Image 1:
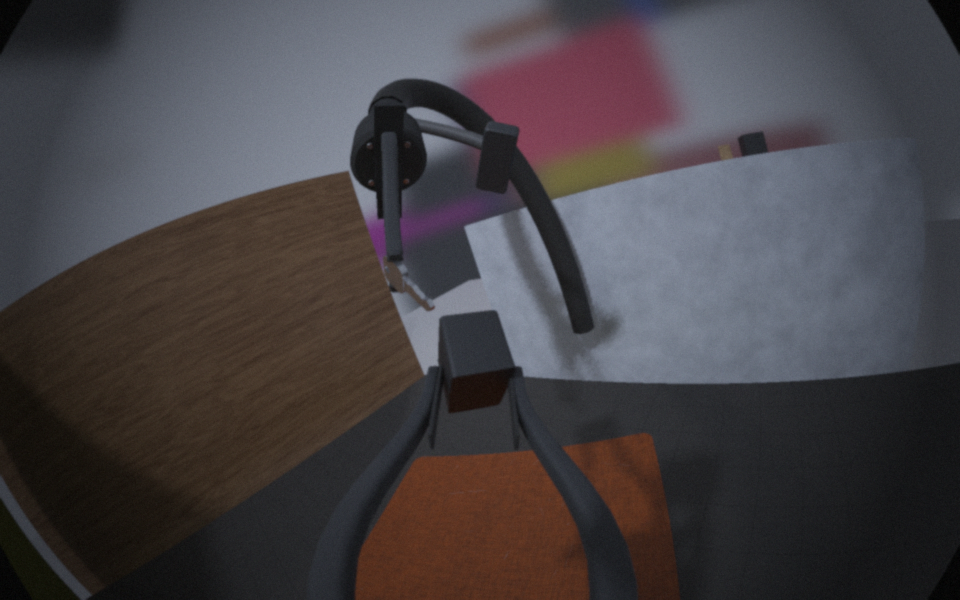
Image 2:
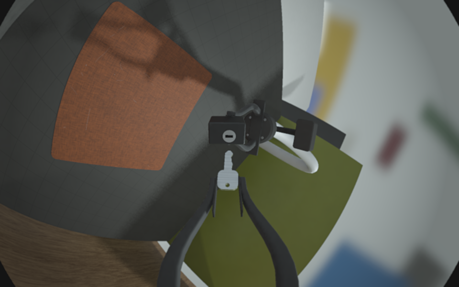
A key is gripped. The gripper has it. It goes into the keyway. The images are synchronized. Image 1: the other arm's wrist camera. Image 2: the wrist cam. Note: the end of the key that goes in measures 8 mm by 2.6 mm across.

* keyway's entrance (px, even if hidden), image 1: [459, 334]
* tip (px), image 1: [432, 308]
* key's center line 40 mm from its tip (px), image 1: [386, 264]
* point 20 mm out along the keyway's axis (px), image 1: [451, 300]
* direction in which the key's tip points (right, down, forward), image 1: [0.70, 0.58, -0.42]
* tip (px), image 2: [229, 151]
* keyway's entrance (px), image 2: [229, 136]
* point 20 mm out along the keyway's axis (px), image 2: [229, 143]
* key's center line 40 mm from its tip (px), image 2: [227, 189]
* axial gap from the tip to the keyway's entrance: 16.5 mm
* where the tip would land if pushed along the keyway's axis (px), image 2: [229, 144]
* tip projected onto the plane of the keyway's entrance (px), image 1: [438, 336]
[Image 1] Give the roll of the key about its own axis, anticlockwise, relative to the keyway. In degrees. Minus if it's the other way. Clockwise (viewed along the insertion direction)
2
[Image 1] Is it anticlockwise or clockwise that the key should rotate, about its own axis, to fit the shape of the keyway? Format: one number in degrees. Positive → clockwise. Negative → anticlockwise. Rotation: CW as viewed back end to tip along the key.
2
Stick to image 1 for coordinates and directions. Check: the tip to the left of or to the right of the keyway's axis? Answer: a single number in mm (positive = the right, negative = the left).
-9.7
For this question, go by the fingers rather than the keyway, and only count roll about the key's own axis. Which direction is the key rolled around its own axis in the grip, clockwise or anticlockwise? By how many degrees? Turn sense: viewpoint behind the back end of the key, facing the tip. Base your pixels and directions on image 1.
anticlockwise, 1°
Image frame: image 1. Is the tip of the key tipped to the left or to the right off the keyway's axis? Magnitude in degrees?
right, 31°
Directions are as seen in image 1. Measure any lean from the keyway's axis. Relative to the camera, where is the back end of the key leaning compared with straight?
Toward the camera
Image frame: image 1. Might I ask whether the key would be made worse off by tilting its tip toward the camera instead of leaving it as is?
No
